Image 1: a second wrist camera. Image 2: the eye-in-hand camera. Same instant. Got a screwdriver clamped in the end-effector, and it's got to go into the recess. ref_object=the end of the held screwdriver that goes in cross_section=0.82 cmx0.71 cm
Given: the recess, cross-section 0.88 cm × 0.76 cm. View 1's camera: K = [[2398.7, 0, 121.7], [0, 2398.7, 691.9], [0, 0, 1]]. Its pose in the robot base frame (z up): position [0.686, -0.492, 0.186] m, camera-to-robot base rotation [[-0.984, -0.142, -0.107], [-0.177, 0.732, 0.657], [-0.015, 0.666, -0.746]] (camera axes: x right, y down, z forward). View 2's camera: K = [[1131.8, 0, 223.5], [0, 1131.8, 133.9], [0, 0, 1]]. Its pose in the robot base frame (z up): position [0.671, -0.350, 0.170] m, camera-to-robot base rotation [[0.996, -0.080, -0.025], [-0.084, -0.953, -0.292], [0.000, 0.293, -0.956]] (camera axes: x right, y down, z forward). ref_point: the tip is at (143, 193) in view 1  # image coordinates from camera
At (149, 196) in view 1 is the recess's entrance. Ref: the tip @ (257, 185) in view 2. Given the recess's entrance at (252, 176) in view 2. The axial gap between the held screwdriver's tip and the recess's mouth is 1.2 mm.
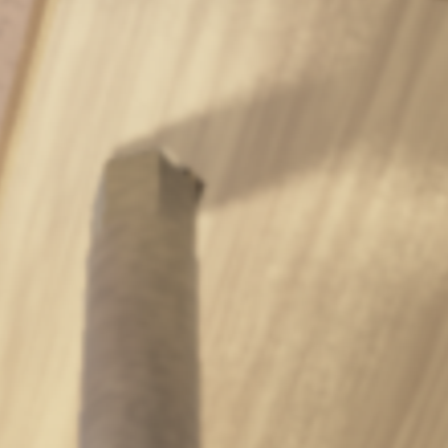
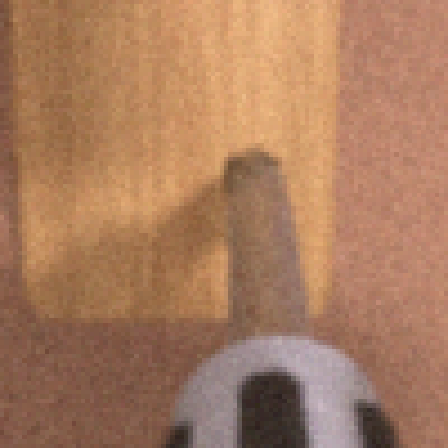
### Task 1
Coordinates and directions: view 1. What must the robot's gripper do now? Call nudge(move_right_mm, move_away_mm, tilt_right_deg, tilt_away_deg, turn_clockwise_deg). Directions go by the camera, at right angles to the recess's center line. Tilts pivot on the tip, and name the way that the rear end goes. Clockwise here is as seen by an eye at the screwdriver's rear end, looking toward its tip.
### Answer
nudge(0.4, 1.0, 0, 0, 0)
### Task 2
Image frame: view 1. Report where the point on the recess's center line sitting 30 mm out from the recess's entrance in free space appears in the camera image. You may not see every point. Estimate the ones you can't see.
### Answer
(146, 427)
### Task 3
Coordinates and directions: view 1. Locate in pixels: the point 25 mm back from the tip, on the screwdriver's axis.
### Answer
(140, 382)
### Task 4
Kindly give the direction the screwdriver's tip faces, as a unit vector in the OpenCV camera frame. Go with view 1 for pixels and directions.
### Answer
[0.02, -0.67, 0.75]
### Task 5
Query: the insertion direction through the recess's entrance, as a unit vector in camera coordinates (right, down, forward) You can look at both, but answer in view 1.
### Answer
[0.02, -0.67, 0.75]
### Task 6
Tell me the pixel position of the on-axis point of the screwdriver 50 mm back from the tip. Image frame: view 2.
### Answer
(272, 368)
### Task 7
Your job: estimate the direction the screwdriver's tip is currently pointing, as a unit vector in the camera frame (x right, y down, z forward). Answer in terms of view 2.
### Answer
[0.00, -0.29, 0.96]
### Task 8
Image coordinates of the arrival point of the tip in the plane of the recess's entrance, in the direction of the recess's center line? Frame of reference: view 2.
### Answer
(257, 182)
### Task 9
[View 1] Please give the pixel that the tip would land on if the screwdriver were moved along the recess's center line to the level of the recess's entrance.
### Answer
(143, 185)
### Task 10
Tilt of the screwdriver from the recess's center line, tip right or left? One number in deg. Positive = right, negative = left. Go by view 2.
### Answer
0
